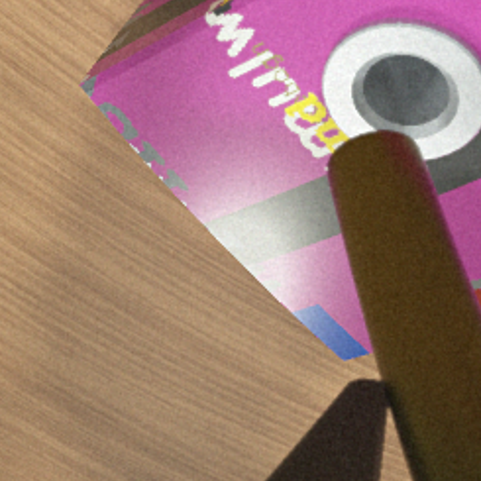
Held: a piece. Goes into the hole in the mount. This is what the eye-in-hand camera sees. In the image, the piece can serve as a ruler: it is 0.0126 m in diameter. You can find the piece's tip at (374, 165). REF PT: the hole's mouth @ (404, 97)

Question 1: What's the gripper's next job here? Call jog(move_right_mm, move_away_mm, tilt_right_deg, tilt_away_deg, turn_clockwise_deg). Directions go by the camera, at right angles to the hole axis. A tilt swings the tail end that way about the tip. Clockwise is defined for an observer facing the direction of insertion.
jog(1.9, 0.2, -21, -2, 0)
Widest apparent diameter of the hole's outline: 88 px
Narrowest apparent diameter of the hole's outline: 70 px
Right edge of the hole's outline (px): (448, 106)
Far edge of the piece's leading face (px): (367, 198)
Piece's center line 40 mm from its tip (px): (465, 438)
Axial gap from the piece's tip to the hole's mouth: 16 mm
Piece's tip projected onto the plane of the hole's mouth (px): (391, 92)
